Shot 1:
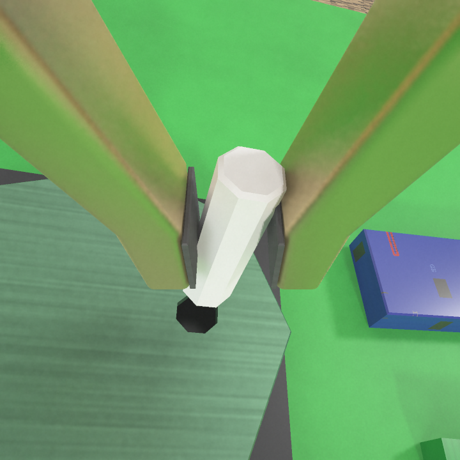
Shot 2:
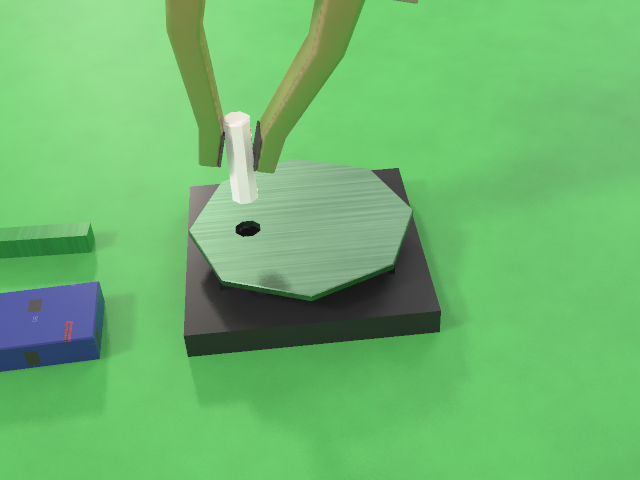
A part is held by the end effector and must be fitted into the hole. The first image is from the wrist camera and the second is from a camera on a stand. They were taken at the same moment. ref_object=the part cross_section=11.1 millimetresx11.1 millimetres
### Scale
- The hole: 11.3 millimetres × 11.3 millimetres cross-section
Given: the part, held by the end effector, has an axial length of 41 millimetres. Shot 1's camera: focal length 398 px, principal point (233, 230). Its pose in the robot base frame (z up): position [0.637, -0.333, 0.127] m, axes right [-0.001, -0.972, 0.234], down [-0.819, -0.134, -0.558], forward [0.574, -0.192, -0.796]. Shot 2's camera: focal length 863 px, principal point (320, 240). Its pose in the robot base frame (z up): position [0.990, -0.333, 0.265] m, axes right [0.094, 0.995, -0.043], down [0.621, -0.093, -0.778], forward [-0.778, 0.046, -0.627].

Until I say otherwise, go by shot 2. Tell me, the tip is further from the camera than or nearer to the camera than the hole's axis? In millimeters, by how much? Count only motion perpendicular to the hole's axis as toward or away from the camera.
0 mm
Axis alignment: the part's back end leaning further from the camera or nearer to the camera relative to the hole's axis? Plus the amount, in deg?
0.0 deg
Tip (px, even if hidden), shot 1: (206, 286)
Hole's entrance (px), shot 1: (197, 312)
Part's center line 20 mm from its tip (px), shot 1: (225, 240)
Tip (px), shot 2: (245, 197)
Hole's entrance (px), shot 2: (247, 228)
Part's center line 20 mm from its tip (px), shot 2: (240, 159)
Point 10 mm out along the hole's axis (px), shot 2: (245, 210)
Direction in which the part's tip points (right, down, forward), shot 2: [0.04, 0.78, 0.63]
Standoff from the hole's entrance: 17 mm
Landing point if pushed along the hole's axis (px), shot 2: (249, 227)
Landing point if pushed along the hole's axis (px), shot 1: (195, 314)
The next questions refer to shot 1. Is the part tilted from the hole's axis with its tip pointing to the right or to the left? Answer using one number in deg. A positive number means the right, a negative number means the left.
0.0
